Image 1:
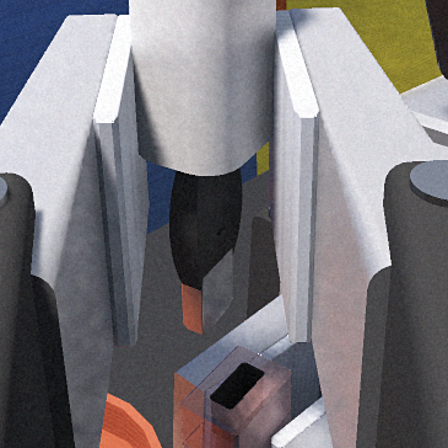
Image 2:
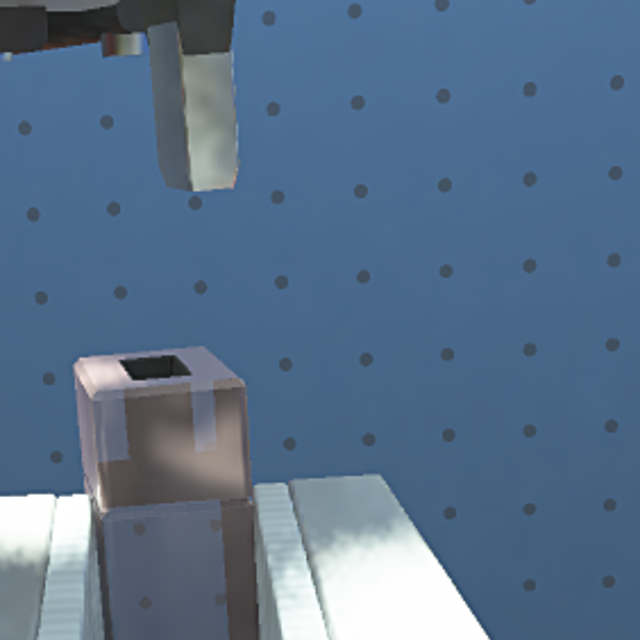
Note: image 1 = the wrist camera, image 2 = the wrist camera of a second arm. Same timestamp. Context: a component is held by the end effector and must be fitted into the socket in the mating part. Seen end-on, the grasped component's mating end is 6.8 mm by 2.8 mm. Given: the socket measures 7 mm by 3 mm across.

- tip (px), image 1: [208, 317]
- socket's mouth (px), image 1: [237, 385]
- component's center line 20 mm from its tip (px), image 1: [206, 164]
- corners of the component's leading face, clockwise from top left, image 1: [212, 300], [229, 306], [204, 335], [186, 328]
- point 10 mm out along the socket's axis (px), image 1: [236, 317]
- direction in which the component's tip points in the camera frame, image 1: [0.02, 0.90, 0.43]
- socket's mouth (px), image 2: [154, 367]
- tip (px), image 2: [199, 186]
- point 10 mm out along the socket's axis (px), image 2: [139, 176]
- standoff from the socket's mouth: 9.2 mm
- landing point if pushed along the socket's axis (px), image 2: [209, 358]
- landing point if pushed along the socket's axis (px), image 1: [210, 378]
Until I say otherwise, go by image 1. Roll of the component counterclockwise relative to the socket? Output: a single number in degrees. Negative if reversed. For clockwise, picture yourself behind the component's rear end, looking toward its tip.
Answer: 6
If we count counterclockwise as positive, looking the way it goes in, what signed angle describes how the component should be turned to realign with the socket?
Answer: -6°
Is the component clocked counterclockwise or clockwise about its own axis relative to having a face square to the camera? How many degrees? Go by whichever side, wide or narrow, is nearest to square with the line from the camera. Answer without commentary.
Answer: 31° clockwise
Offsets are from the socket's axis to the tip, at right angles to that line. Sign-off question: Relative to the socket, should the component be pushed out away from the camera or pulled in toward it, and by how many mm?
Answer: In toward the camera, 1.1 mm
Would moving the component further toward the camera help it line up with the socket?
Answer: Yes
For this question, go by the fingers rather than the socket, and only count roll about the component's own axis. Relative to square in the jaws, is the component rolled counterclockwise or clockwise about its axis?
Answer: clockwise
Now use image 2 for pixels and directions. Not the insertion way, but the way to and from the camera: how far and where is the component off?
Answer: 1.5 mm too far from the camera
